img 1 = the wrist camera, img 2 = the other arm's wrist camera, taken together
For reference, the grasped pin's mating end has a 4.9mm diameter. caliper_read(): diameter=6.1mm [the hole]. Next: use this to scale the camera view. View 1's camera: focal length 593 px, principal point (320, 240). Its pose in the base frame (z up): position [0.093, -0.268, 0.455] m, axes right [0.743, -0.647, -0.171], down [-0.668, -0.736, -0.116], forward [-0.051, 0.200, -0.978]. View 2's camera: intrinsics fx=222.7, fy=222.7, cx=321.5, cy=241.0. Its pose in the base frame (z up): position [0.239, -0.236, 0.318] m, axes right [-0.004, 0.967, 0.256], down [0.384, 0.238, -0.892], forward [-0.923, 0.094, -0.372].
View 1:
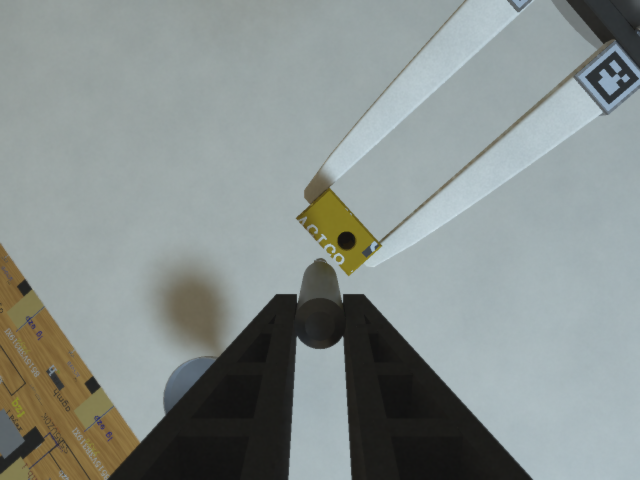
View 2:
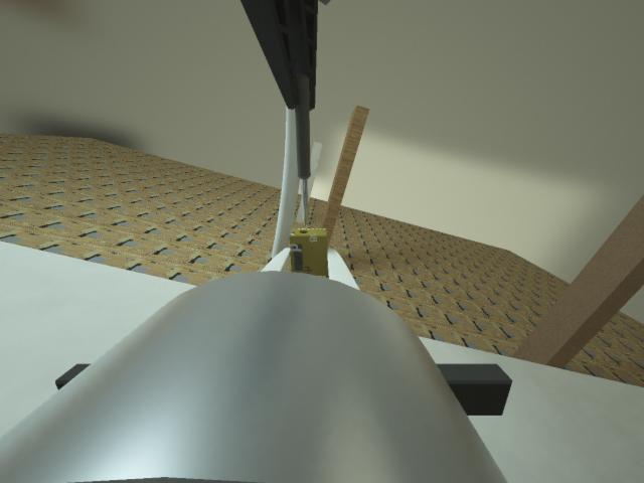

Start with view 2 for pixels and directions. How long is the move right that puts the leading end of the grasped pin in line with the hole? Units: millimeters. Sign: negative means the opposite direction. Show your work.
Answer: Tip at (305, 226), hole at (303, 231)
Gap along the axis ≈ 0.2 mm
Pushed straight in, it lands at (305, 226)
Its miss has a component of 1.8 px right
Scale that way ≈ 1.36 px/mm
Offset = 1.8 / 1.36 = 1.3 mm
Answer: -1.3
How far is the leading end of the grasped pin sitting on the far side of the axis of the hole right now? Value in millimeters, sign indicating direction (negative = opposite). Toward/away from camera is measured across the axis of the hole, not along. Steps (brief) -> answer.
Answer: Tip at (305, 226), hole at (303, 231)
Gap along the axis ≈ 0.2 mm
Pushed straight in, it lands at (305, 226)
Its miss has a component of 5.1 px away from the camera
Scale that way ≈ 0.45 px/mm
Offset = 5.1 / 0.45 = 11.3 mm
Answer: 11.3
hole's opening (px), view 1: (346, 240)
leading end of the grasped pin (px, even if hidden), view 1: (320, 262)
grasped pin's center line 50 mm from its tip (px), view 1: (320, 286)
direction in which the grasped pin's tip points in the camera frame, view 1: [0.00, -0.08, 1.00]
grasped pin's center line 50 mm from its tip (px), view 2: (303, 155)
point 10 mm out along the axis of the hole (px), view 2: (303, 218)
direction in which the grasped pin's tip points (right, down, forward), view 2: [0.00, 0.92, 0.38]
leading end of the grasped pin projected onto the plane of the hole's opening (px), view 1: (320, 262)
